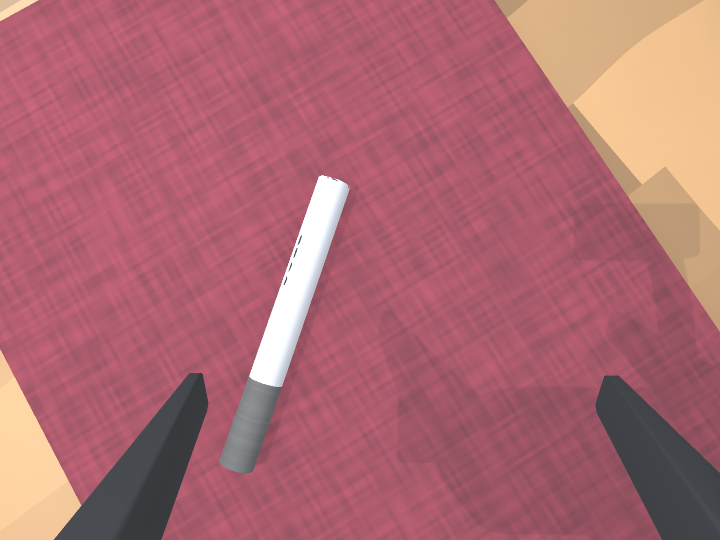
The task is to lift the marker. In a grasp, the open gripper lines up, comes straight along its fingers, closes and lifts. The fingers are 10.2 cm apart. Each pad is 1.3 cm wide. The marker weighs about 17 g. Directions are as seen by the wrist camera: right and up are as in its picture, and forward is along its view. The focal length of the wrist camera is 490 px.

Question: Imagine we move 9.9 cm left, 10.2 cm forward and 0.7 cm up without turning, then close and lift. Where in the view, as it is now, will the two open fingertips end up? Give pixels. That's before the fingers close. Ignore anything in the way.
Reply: (62, 321) and (280, 322)

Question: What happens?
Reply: A finger hits the marker on the way in.

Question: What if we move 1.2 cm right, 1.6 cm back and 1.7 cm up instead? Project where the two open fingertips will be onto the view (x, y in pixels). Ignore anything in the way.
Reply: (235, 331) and (688, 334)

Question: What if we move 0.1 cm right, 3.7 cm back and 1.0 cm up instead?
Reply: (146, 381) and (700, 384)

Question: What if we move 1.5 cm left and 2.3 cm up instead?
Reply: (147, 301) and (540, 303)

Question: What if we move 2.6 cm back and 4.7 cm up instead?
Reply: (166, 192) and (661, 194)

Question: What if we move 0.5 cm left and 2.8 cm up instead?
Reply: (186, 278) and (580, 280)

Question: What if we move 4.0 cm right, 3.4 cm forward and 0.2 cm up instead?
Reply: (358, 355) and (669, 357)

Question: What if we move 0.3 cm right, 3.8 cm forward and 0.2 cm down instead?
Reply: (251, 367) and (554, 369)

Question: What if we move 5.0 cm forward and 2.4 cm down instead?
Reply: (249, 422) and (531, 424)
